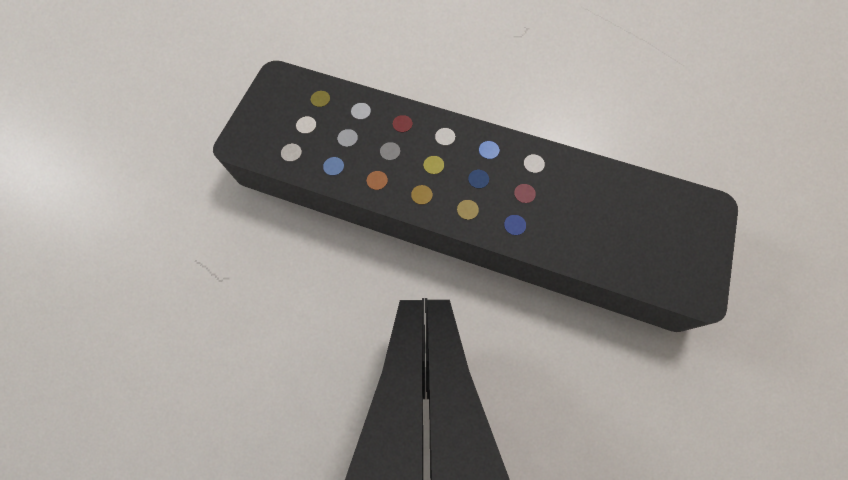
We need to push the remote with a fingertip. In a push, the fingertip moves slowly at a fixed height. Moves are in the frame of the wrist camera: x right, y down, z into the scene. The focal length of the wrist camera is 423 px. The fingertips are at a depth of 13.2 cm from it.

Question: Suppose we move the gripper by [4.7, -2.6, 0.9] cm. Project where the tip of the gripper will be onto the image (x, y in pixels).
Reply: [564, 234]

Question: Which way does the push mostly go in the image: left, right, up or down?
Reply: right

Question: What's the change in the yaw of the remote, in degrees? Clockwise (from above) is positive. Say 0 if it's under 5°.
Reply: -13
